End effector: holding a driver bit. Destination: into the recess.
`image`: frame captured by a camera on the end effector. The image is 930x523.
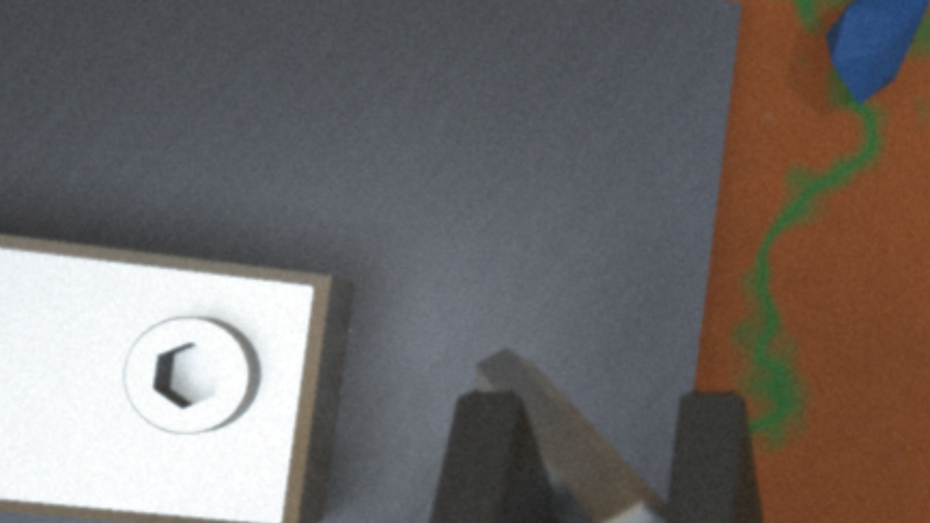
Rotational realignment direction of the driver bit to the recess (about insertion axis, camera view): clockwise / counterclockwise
clockwise

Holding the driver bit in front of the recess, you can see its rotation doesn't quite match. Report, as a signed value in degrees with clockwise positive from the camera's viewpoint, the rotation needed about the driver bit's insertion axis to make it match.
+6 degrees

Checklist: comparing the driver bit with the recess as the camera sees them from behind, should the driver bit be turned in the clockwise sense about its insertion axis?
Yes

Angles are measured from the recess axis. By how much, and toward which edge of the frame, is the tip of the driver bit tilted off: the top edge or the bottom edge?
10° toward the top edge

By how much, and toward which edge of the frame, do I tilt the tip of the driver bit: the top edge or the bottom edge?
10° toward the bottom edge

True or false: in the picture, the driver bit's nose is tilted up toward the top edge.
True

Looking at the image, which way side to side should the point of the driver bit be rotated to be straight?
Right

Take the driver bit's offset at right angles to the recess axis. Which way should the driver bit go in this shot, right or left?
It should go left.

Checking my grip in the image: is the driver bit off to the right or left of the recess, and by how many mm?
Right, 35.3 mm

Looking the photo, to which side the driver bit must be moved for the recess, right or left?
Left
